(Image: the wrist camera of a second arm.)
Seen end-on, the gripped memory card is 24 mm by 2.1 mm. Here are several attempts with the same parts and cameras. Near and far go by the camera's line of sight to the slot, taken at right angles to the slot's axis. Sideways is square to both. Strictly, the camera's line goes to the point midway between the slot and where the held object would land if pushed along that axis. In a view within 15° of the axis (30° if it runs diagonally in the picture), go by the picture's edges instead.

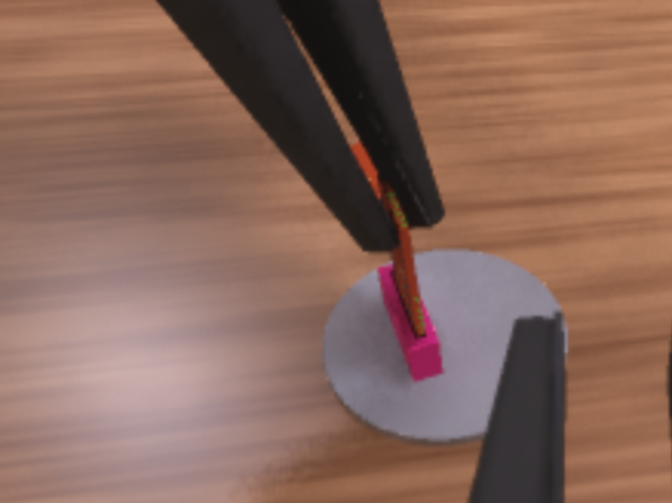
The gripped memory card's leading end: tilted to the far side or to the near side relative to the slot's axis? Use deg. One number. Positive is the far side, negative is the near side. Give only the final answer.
-9

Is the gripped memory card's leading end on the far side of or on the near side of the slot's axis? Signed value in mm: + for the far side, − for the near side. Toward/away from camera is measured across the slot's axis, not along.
-3

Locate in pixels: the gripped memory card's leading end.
(410, 305)

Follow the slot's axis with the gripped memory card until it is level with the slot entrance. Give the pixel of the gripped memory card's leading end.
(411, 312)

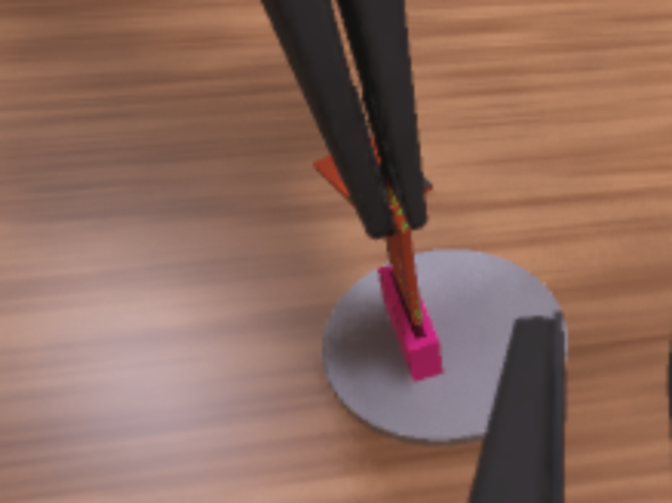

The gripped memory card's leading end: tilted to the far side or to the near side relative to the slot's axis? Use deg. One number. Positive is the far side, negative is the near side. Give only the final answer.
0

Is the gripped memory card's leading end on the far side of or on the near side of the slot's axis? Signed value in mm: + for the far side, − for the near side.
0

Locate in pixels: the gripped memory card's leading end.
(405, 290)

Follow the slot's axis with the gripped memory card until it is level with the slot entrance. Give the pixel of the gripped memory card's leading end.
(407, 302)

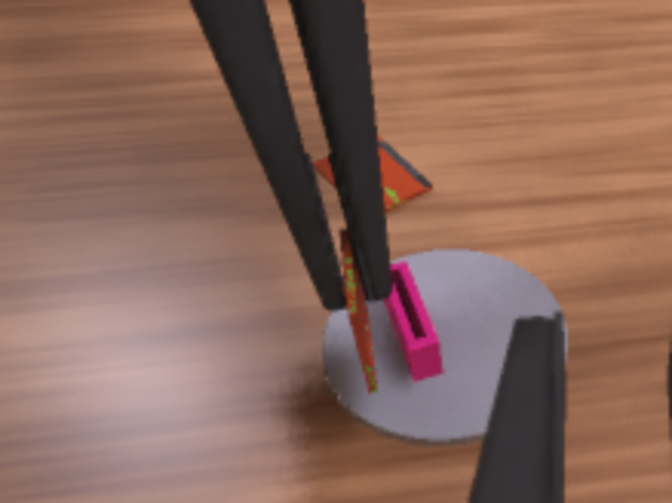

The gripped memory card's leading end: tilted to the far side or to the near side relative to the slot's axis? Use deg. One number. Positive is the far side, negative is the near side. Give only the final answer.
4

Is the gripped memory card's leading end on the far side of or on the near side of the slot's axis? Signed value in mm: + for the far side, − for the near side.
-15

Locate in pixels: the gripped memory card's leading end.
(368, 352)

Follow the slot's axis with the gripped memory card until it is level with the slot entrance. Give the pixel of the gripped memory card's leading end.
(369, 355)

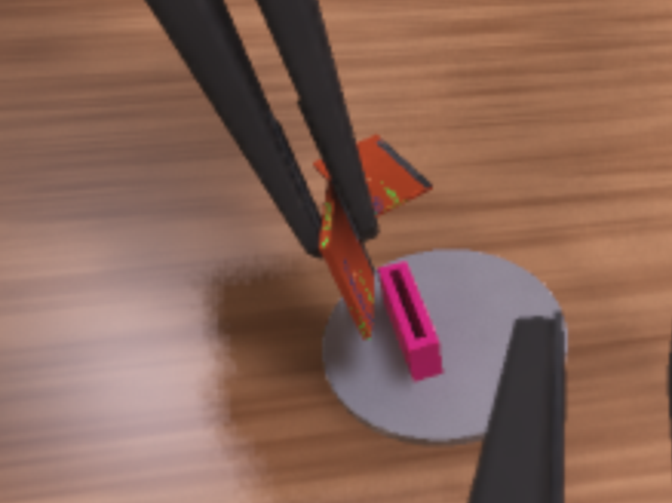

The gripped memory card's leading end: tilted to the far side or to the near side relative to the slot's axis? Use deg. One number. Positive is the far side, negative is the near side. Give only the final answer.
-4

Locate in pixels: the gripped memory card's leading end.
(369, 304)

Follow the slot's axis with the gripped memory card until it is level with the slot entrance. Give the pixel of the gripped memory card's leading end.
(370, 307)

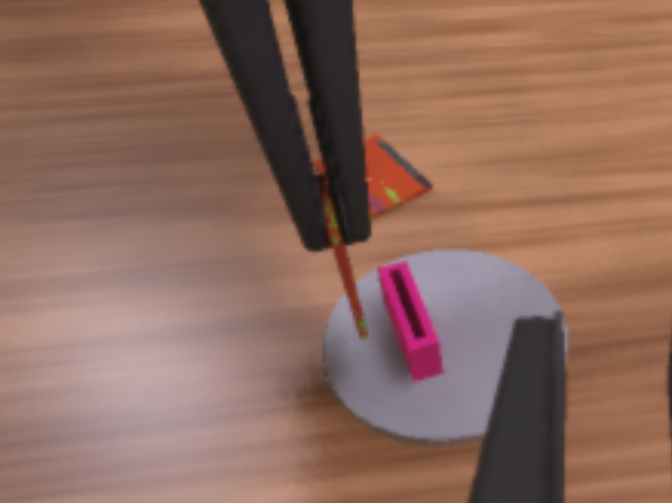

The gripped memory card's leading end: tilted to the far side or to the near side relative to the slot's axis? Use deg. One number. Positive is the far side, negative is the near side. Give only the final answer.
-2

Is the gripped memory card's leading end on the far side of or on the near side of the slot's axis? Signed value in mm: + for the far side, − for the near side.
-2

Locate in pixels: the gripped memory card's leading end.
(356, 304)

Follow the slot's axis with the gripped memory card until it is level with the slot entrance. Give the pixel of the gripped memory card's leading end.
(359, 317)

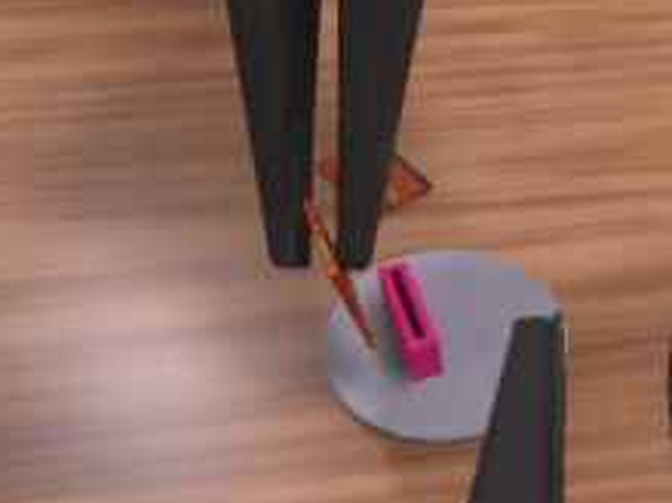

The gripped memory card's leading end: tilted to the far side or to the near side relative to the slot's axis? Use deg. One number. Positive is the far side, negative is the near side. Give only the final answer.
5

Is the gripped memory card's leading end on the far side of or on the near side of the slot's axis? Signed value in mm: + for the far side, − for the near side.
-2

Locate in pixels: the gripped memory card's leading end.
(360, 312)

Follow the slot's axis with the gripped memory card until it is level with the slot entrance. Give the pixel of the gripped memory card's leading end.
(360, 315)

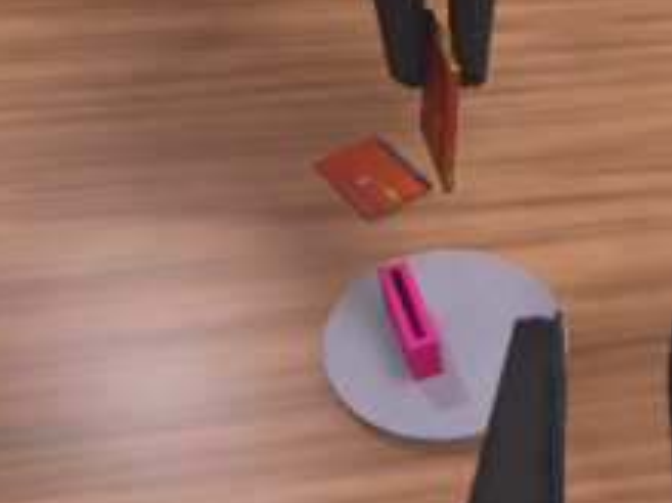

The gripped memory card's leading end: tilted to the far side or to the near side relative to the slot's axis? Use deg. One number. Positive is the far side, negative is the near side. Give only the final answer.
-1

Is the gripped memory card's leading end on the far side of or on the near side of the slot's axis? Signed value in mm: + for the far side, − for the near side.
11

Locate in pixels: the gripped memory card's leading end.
(436, 160)

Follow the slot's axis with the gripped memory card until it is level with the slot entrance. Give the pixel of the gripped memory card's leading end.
(446, 266)

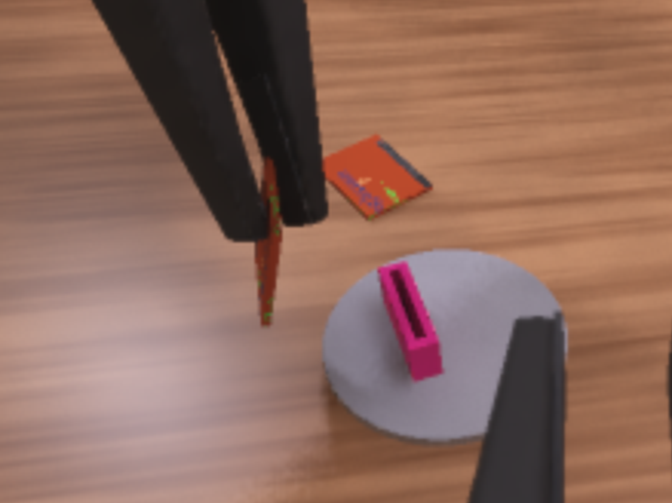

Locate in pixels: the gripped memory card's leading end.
(262, 289)

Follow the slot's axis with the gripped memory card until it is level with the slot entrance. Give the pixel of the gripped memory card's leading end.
(269, 311)
